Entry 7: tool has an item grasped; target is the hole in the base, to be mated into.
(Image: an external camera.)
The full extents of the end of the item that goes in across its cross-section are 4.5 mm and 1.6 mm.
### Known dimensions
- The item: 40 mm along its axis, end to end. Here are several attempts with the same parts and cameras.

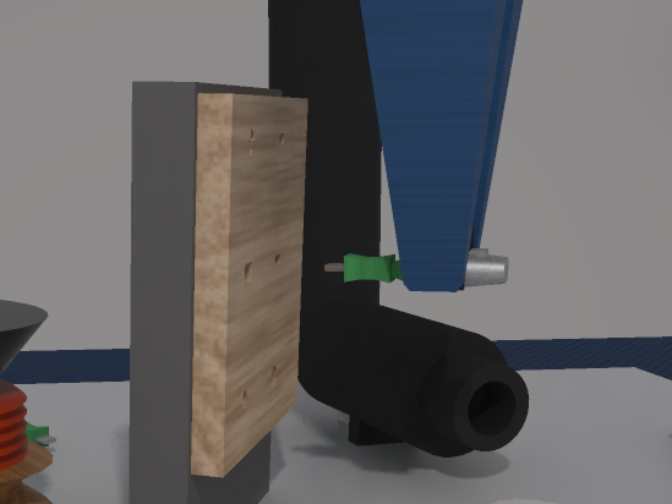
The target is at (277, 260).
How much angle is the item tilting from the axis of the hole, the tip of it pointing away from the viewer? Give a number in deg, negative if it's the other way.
3

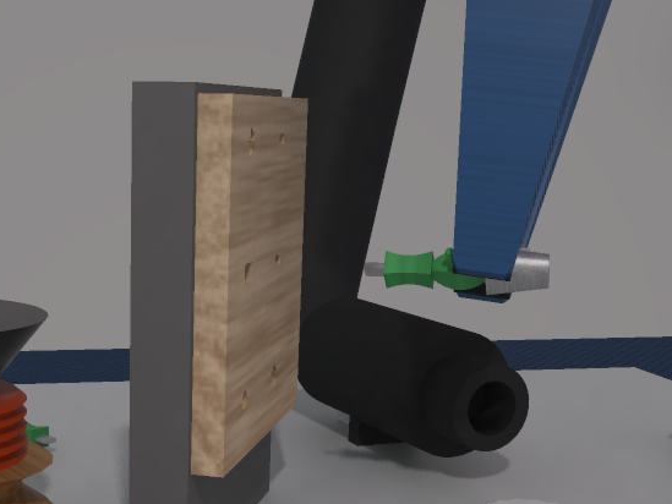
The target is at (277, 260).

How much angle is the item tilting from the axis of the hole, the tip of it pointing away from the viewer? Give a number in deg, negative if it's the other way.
1

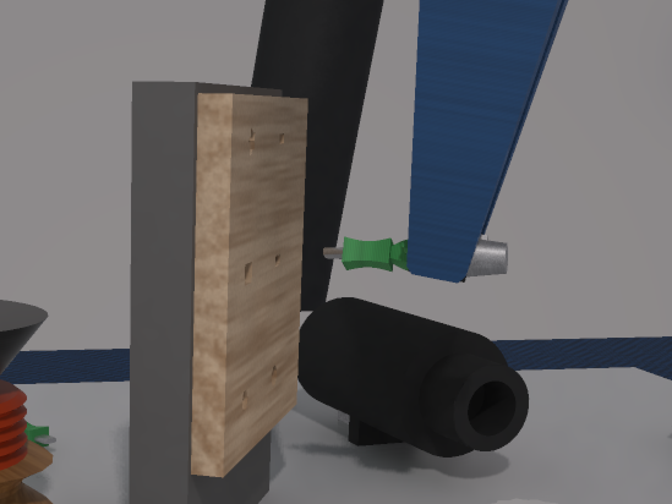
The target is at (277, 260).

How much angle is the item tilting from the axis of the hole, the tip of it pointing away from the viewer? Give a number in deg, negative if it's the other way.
1

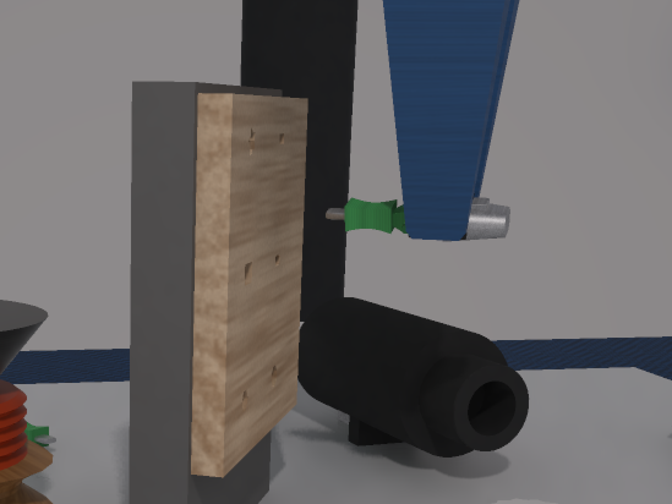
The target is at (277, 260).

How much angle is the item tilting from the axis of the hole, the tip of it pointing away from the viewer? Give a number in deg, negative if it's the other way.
3

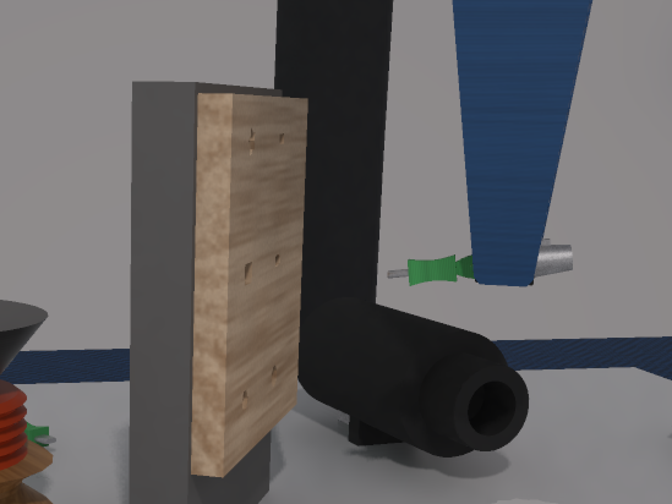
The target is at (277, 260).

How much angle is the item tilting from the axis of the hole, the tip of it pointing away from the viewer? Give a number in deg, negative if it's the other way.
-4

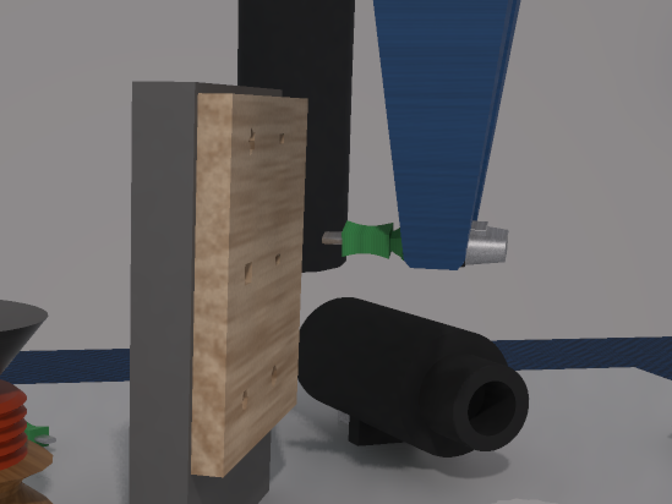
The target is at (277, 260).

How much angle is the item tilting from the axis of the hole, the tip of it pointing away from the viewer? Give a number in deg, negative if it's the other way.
0

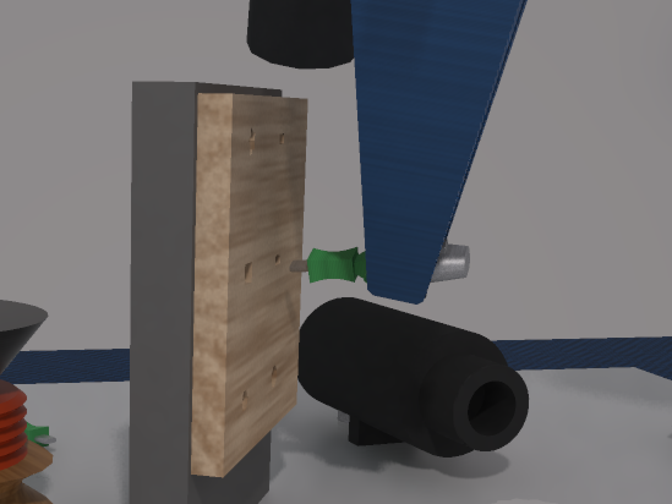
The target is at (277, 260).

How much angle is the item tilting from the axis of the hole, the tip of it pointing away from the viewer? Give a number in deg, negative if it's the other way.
4
